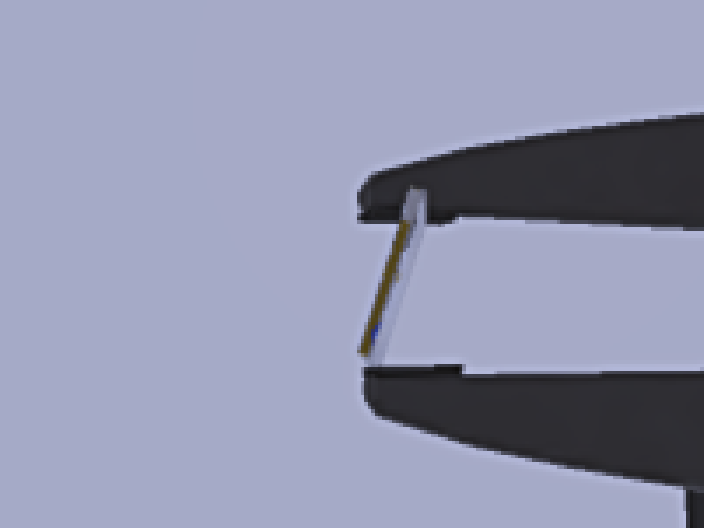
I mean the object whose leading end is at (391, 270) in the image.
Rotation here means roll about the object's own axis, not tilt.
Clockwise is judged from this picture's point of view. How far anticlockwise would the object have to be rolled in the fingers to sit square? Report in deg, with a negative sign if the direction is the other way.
20

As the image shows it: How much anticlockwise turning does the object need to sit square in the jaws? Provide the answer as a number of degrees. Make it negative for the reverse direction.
20

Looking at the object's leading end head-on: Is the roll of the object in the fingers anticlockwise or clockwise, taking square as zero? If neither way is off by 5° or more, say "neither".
clockwise

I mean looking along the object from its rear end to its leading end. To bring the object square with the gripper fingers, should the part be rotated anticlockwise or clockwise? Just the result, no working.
clockwise
